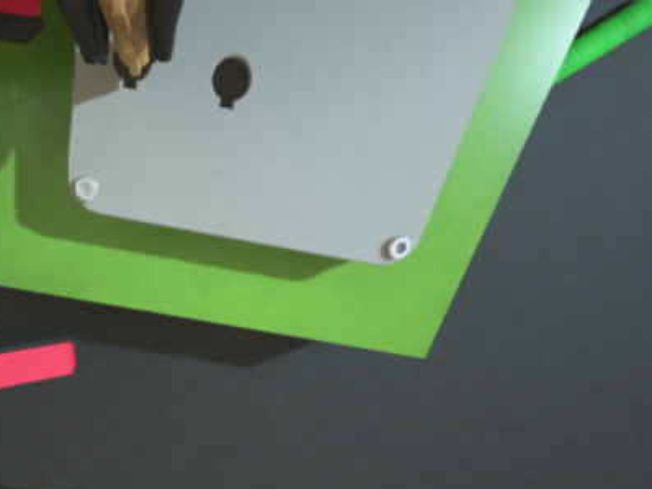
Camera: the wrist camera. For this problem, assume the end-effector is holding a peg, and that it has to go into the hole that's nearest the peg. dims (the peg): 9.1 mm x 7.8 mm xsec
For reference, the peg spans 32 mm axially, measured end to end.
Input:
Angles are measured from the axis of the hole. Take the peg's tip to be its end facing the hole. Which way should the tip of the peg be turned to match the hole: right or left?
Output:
Left

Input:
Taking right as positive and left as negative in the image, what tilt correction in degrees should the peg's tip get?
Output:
-2°

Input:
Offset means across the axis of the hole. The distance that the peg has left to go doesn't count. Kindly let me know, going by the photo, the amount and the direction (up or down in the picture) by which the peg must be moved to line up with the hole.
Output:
Down, 0.8 mm

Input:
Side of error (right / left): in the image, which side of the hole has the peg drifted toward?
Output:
Right

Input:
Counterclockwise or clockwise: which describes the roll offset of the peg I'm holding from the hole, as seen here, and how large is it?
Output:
Counterclockwise, 11°.
